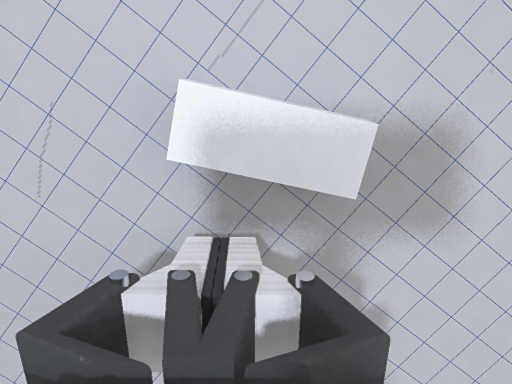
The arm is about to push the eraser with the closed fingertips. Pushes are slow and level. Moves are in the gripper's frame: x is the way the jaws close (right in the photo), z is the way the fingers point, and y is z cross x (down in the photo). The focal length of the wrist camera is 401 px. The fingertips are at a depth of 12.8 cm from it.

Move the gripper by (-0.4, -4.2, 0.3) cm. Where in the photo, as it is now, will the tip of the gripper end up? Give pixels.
(207, 137)

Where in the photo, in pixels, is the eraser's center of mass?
(270, 138)

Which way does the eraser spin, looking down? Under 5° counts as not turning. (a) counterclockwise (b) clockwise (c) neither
b
